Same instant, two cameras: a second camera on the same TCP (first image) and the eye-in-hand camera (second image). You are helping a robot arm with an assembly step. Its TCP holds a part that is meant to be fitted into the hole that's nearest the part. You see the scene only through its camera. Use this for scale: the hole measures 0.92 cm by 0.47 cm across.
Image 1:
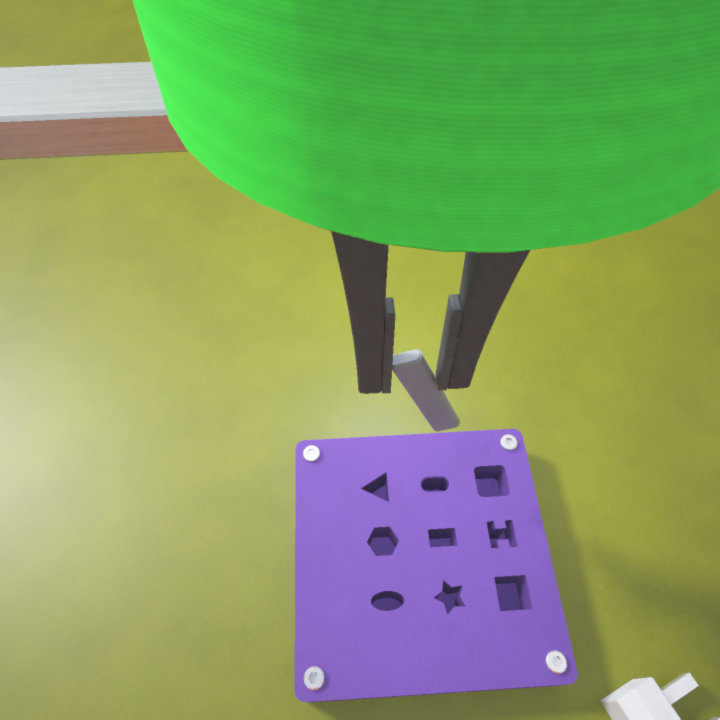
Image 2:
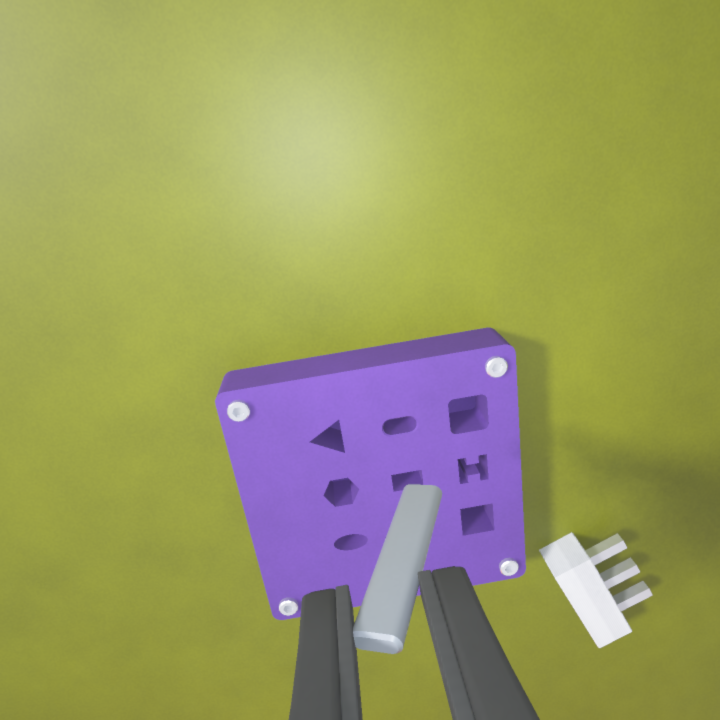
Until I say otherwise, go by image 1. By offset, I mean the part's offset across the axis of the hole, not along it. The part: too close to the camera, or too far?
Too far
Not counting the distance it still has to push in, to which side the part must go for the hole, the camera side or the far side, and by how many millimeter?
To the camera side, 3.9 mm.
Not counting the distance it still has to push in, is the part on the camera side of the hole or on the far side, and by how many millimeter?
On the far side, 3.9 mm.
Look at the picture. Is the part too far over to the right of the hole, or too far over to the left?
left
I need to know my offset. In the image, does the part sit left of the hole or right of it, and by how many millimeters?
Left of it, 2.0 mm
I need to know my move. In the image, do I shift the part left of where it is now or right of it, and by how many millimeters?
Right of it, 2.0 mm
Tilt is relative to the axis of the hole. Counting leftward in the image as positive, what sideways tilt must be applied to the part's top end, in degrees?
-19.9°
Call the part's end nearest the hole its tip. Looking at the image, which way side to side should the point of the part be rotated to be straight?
Left
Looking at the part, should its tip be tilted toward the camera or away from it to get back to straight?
toward
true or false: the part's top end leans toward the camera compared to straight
true
